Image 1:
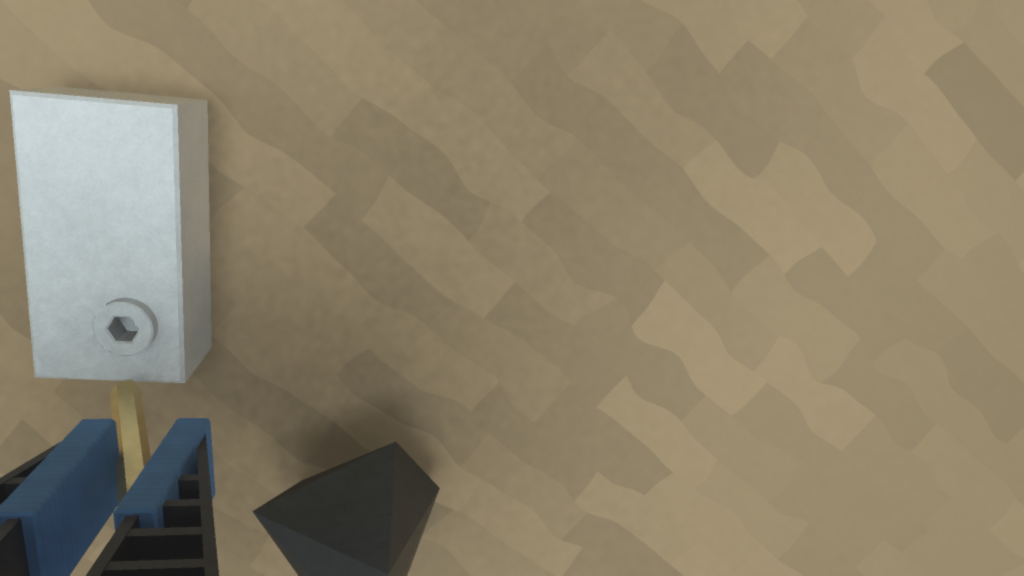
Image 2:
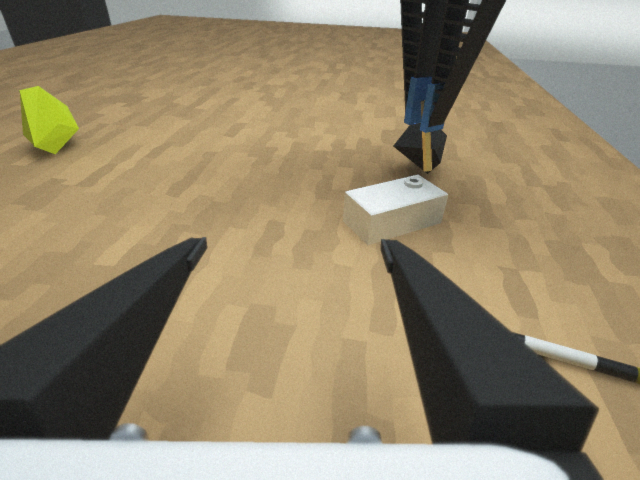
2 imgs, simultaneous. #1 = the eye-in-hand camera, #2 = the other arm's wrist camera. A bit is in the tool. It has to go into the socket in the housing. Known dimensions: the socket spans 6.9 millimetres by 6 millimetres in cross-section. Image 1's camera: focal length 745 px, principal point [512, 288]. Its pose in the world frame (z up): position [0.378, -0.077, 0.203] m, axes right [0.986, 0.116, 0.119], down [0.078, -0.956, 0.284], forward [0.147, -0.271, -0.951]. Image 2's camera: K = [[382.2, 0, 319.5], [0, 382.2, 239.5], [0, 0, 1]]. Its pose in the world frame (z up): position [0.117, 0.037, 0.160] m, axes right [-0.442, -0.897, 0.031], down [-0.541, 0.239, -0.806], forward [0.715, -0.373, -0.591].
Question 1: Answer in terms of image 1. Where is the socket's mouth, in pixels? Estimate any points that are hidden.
[122, 329]

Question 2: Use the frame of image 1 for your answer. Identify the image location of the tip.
[125, 390]

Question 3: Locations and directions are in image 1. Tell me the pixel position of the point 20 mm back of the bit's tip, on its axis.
[129, 430]

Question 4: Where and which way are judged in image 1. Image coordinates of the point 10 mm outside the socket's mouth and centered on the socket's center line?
[105, 345]

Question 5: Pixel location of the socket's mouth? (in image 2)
[414, 180]

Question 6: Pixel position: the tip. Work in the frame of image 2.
[427, 170]

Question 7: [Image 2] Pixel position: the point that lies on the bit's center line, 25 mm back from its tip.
[426, 136]

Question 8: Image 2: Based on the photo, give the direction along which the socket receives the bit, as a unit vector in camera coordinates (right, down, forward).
[-0.03, 0.81, 0.59]

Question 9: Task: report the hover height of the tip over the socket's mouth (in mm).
4.3 mm

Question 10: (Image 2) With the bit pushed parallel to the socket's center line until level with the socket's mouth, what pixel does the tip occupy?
[426, 176]

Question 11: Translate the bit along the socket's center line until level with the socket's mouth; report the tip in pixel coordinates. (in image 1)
[131, 382]

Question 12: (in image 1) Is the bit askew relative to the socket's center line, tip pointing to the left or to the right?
Left

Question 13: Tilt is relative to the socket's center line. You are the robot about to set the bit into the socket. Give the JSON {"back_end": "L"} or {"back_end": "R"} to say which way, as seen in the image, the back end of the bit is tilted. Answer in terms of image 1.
{"back_end": "R"}

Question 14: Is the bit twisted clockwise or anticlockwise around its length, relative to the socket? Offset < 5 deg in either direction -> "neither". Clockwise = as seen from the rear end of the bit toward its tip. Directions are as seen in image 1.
neither

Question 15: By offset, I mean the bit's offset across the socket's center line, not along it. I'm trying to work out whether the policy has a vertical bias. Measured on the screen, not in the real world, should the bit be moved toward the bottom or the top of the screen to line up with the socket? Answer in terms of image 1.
Top

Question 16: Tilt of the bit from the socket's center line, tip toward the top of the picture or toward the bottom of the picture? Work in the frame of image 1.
Up

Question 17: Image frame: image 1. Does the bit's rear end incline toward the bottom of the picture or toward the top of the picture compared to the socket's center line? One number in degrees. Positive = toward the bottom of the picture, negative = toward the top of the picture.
4
